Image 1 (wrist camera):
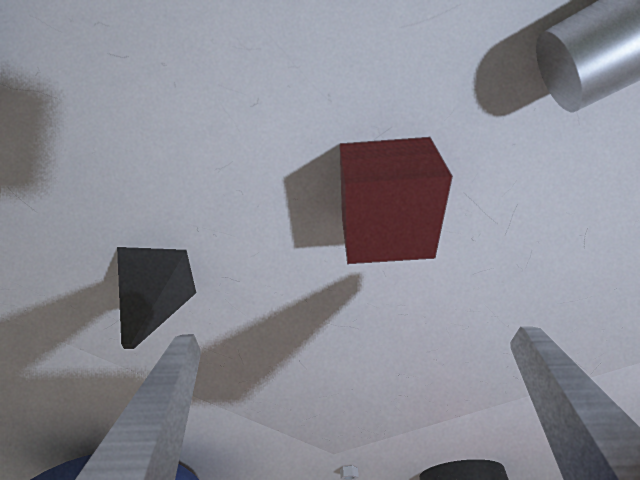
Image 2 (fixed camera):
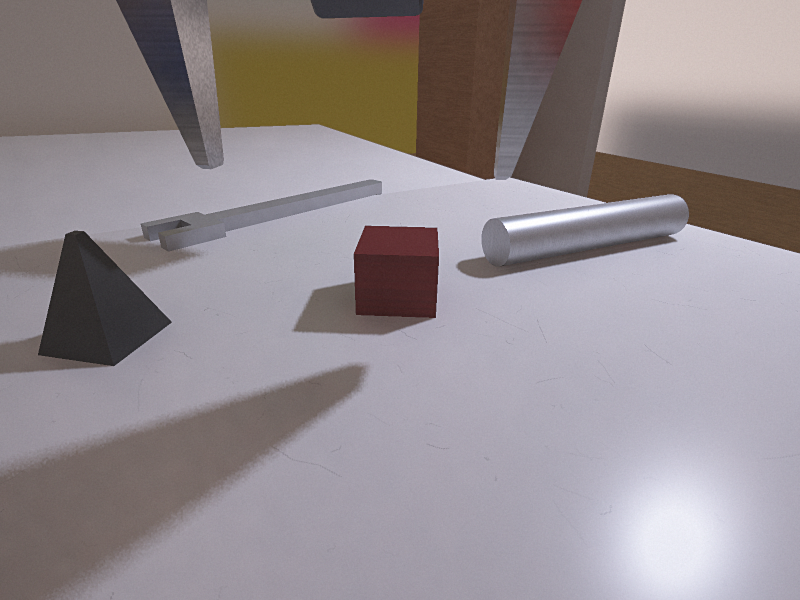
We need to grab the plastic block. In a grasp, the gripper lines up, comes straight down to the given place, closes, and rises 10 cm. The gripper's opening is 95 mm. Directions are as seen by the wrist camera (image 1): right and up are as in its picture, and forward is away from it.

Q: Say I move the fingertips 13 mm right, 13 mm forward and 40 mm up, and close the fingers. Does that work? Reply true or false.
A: true

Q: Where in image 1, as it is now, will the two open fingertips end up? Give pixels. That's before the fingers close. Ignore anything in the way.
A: [250, 211] and [533, 206]

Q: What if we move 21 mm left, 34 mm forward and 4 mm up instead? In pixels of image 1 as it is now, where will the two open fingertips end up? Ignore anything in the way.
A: [172, 306] and [414, 300]

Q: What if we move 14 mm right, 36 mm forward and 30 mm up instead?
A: [262, 240] and [499, 235]

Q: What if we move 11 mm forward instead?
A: [208, 332] and [497, 326]
